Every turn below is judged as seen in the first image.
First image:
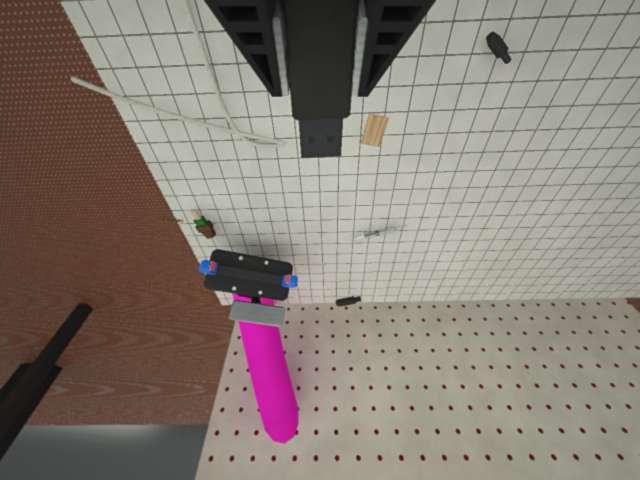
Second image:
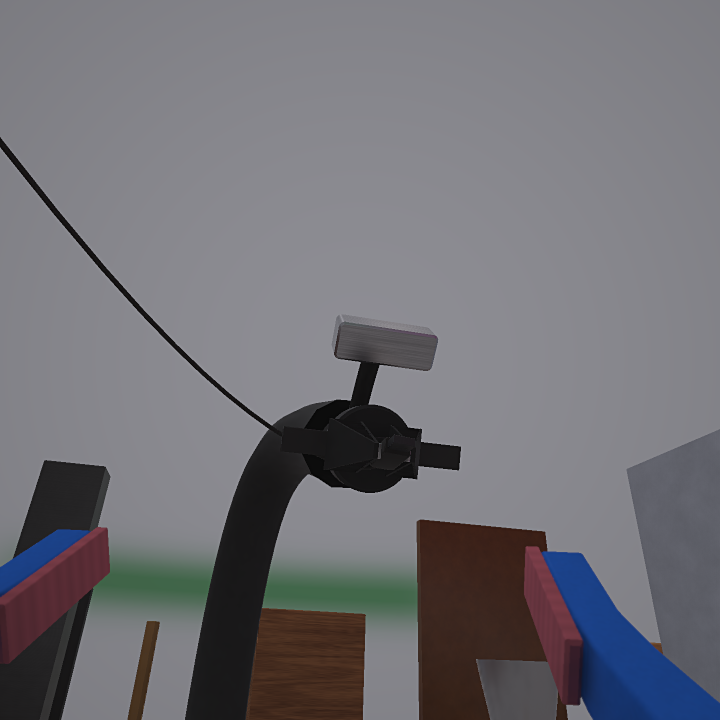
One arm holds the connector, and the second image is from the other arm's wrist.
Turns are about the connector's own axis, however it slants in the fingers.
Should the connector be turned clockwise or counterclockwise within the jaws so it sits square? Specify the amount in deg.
Clockwise, 5°

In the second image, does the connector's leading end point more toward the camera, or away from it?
Toward

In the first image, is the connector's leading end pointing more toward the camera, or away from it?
Away
